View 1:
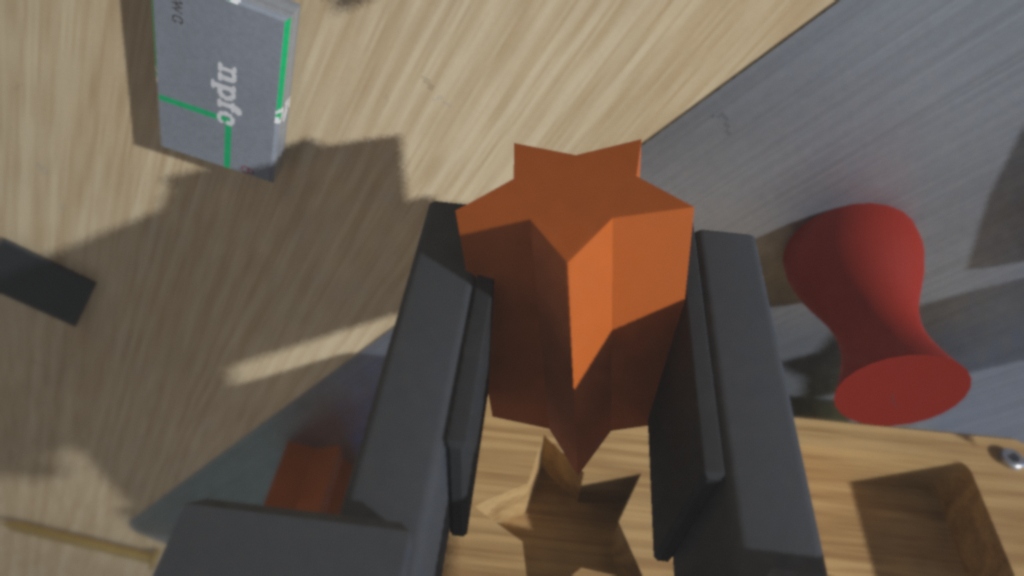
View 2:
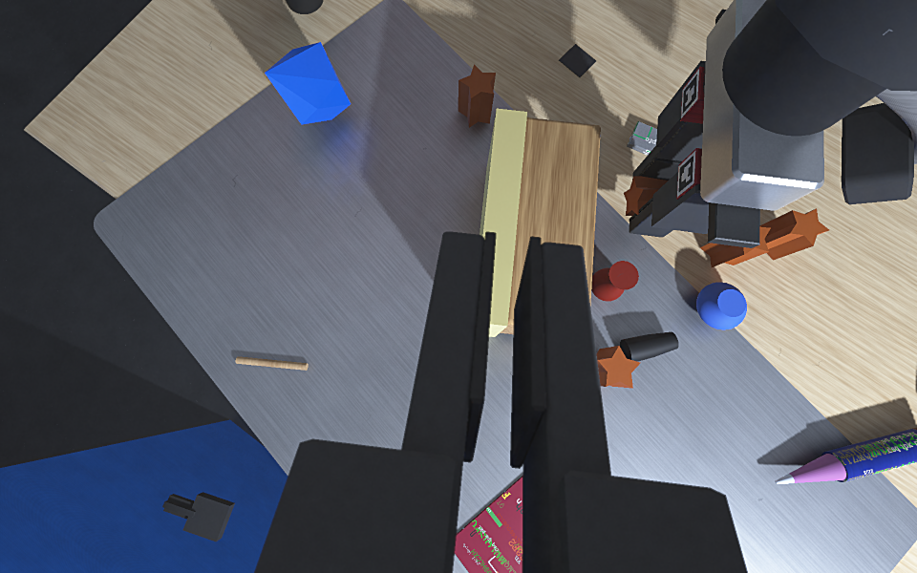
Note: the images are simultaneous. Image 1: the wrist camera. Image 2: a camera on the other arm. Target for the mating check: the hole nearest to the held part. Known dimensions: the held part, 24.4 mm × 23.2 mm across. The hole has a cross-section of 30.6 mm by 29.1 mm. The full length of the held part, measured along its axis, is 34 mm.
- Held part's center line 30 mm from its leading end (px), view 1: (574, 222)
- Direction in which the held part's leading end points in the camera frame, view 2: [-0.99, 0.00, -0.11]
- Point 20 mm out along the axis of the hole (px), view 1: (578, 457)
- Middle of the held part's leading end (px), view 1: (581, 396)
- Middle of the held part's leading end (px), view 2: (632, 197)
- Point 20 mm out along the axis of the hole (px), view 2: (617, 194)

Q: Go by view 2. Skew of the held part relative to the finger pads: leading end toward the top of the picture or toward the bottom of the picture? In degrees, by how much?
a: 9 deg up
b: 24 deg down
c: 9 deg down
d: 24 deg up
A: c
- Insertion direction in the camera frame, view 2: [-0.99, -0.11, 0.01]

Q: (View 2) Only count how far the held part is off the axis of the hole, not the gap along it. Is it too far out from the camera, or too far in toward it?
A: Too far out from the camera, 3.8 mm.

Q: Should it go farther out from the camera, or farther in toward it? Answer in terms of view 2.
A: Farther in toward the camera, 3.8 mm.

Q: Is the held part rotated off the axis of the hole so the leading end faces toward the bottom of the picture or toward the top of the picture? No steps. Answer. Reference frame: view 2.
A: Down

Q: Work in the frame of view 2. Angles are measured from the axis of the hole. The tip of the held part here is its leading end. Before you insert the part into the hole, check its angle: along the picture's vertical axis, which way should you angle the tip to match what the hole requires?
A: Up
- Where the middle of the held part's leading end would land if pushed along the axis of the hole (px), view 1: (563, 494)
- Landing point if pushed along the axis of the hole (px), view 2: (582, 192)

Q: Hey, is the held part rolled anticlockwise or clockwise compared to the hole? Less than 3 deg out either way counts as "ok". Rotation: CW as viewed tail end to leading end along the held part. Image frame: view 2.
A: Anticlockwise

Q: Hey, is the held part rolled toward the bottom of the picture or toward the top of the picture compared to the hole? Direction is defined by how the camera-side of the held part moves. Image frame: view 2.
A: Down
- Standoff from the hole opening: 30.1 mm
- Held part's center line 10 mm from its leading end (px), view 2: (648, 198)
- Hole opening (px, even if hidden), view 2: (583, 190)

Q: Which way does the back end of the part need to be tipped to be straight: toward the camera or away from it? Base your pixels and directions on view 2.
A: The back end needs to be tipped toward the camera.
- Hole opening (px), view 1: (566, 516)
